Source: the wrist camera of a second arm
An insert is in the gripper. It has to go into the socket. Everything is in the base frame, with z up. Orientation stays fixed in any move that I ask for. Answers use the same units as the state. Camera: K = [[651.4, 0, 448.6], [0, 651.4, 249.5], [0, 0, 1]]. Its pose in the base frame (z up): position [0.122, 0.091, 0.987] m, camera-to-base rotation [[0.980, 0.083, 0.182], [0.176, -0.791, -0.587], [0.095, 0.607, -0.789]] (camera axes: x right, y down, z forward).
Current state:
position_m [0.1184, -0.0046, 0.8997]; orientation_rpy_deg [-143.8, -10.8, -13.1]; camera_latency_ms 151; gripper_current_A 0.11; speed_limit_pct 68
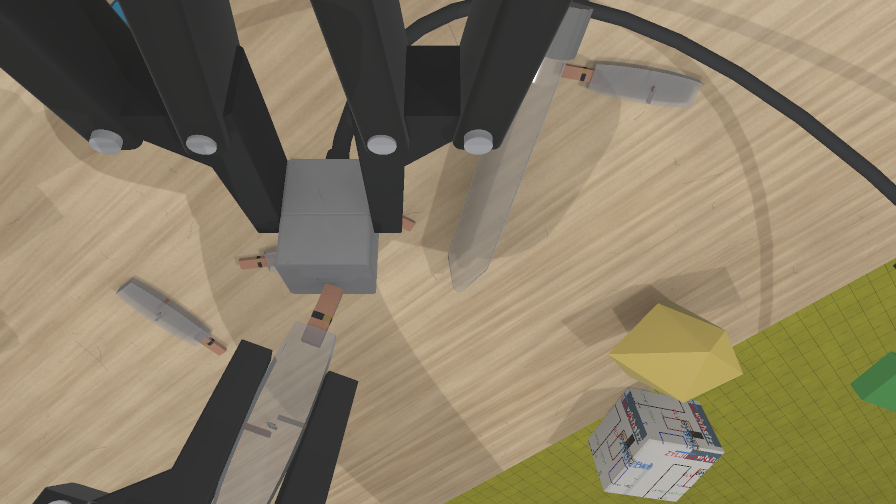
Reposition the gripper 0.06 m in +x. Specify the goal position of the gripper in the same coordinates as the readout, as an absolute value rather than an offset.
[0.1784, -0.0046, 0.8997]
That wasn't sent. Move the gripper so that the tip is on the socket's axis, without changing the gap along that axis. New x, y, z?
[0.1168, -0.0035, 0.9003]
